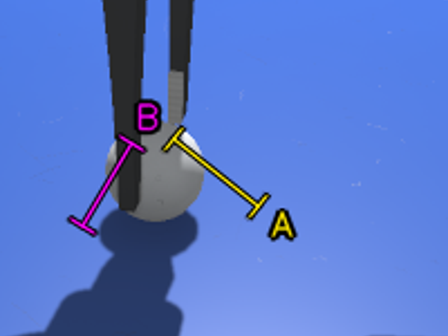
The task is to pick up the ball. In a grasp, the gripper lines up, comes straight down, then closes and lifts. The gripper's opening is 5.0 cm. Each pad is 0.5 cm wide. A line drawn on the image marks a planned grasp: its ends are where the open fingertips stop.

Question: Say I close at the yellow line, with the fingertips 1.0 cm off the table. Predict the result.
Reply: The fingers miss it, and close on air.
